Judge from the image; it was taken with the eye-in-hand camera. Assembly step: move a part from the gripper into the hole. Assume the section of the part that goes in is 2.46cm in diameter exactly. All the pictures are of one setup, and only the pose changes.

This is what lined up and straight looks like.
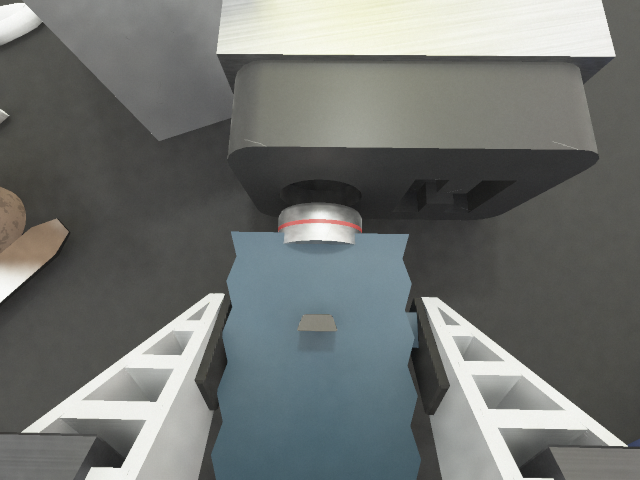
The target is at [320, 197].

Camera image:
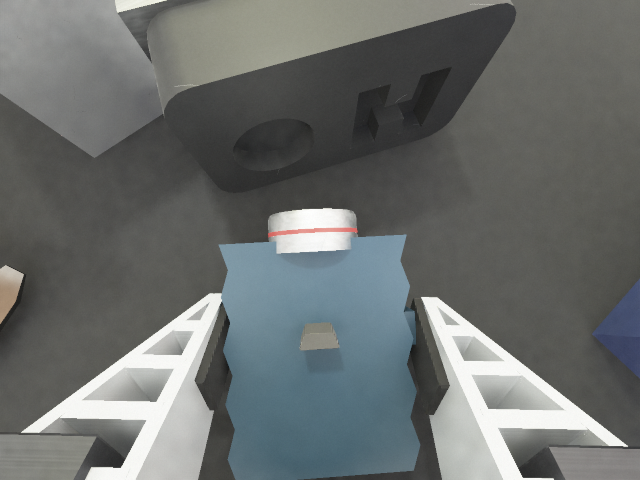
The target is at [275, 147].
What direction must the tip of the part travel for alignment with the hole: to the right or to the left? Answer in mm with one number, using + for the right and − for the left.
-4.0
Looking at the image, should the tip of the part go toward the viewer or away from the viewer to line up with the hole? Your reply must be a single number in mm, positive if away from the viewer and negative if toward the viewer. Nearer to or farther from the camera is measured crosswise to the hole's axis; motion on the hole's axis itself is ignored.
-1.0

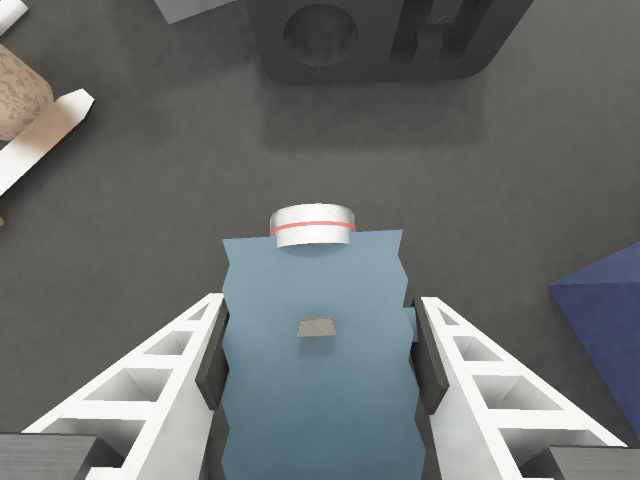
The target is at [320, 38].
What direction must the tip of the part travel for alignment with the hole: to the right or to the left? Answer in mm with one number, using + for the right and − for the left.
3.3
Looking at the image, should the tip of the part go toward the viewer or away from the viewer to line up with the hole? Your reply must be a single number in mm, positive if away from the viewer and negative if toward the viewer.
1.3

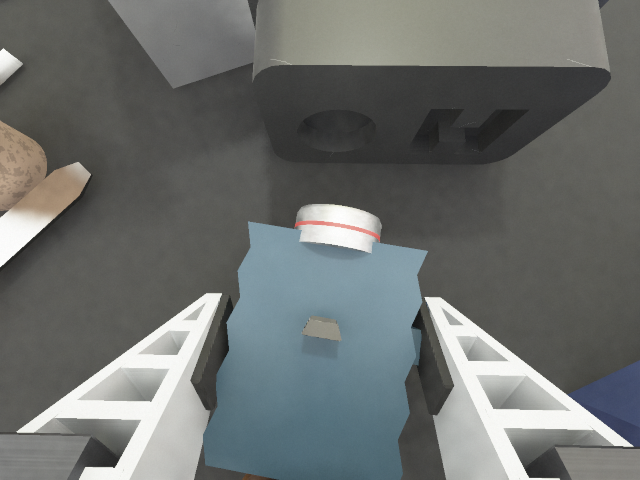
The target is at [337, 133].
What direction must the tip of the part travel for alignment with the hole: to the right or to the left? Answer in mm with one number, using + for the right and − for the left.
-1.0
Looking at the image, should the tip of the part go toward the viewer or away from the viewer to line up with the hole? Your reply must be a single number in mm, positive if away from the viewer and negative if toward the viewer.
1.7

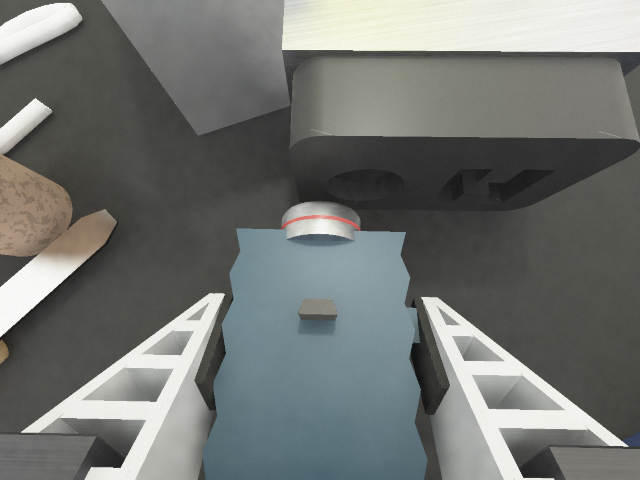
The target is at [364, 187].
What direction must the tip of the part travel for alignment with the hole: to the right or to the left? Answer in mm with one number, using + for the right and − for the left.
13.6
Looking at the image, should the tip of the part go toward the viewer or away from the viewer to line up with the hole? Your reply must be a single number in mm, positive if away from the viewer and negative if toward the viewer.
-0.1

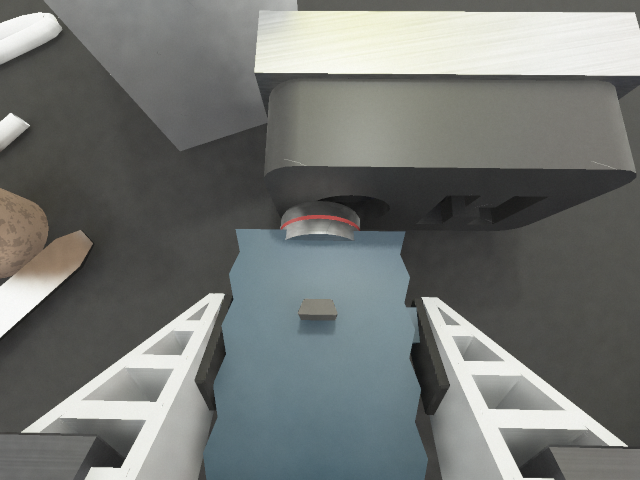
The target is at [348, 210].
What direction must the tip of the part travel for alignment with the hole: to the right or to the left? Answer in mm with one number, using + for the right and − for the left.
8.5
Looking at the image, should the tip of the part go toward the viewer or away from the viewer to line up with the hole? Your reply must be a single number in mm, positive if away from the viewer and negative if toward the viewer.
-3.1

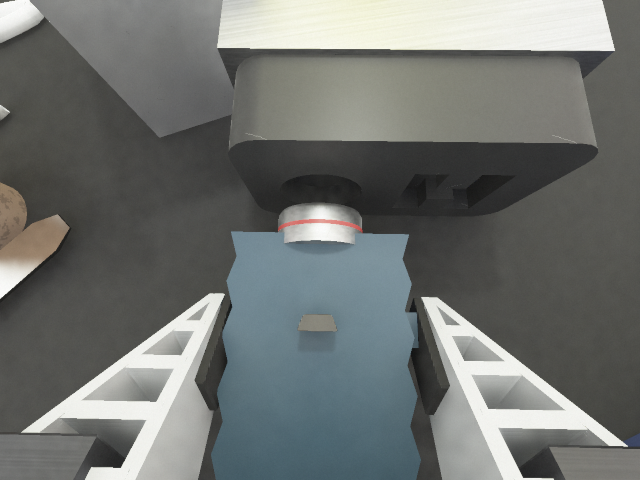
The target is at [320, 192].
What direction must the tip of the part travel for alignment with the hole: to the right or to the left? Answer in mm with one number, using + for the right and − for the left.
0.0
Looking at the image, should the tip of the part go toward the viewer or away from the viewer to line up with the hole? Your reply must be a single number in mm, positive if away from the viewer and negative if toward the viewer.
0.0
